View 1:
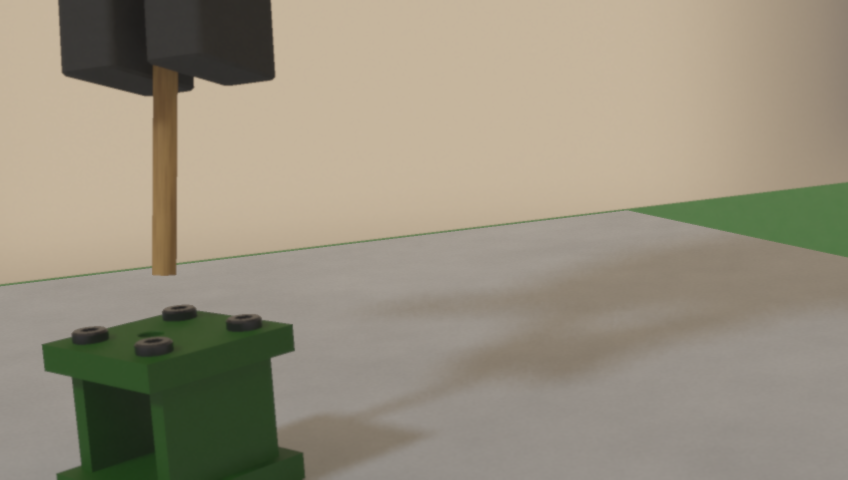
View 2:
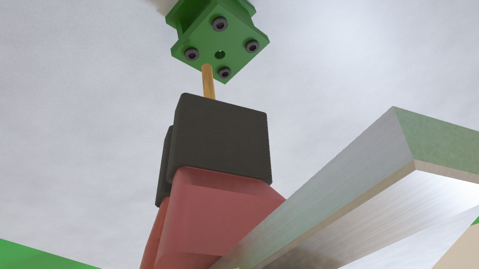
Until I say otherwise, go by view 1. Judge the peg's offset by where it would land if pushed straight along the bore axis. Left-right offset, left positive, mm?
-3 mm

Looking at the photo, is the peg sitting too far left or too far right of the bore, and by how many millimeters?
Too far right, 3 mm

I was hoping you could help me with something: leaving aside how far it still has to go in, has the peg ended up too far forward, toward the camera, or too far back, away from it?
back

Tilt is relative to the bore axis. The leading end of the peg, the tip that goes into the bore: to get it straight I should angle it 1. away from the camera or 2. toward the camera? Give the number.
1

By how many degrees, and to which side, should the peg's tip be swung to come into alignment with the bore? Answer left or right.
6 degrees, right

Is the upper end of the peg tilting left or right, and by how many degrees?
Right, 6 degrees

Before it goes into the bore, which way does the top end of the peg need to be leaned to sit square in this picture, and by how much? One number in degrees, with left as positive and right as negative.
6°
